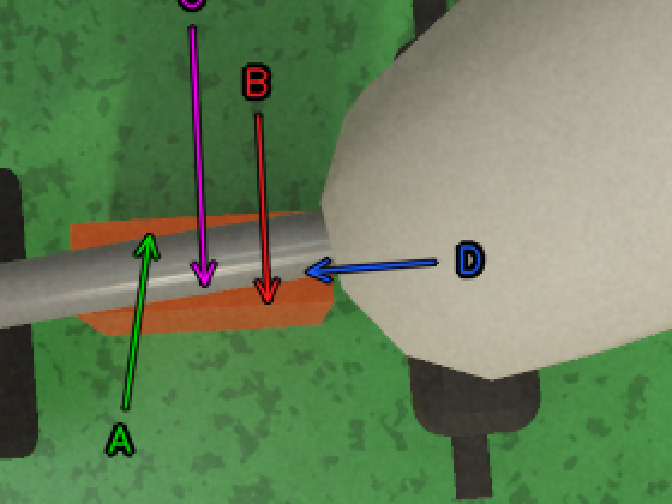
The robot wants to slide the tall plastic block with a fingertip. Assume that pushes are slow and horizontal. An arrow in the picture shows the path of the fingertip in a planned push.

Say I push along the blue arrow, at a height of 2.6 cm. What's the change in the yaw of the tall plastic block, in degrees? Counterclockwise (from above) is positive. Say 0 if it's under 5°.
0
